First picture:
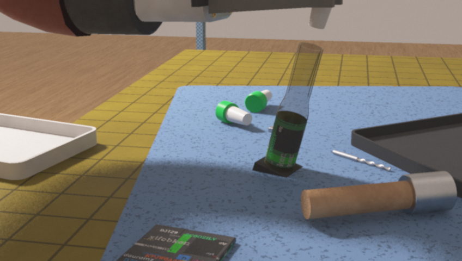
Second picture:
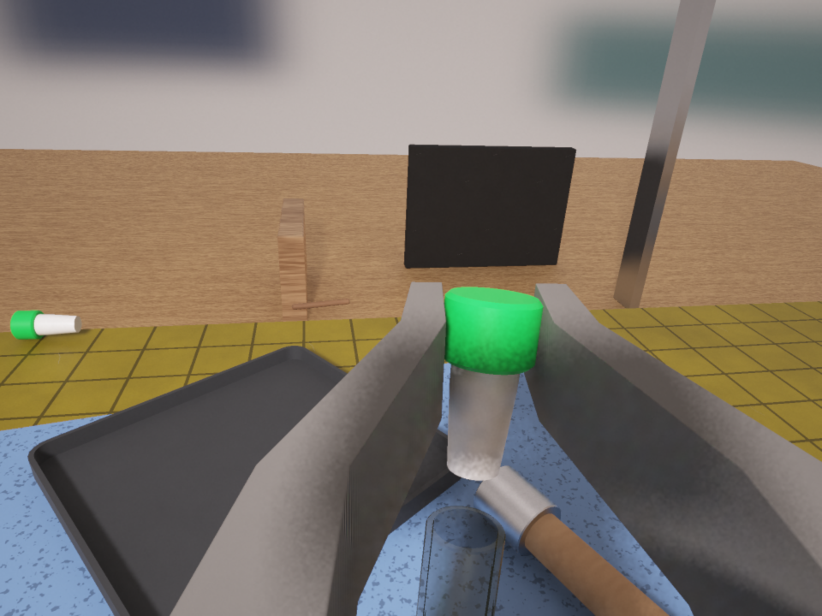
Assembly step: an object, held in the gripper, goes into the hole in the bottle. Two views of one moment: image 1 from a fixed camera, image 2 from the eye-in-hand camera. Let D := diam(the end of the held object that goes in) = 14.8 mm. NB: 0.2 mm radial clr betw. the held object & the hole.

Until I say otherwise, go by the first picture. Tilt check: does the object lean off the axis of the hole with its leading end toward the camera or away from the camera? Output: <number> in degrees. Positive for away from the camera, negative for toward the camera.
0
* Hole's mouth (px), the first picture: (311, 46)
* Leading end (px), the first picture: (316, 26)
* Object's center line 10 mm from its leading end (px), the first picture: (320, 13)
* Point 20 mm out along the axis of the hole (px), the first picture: (318, 20)
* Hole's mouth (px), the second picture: (465, 527)
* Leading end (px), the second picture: (473, 467)
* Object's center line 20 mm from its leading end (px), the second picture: (483, 383)
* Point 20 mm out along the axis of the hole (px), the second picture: (475, 448)
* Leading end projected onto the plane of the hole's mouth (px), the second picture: (465, 527)
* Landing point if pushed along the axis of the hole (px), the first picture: (311, 46)
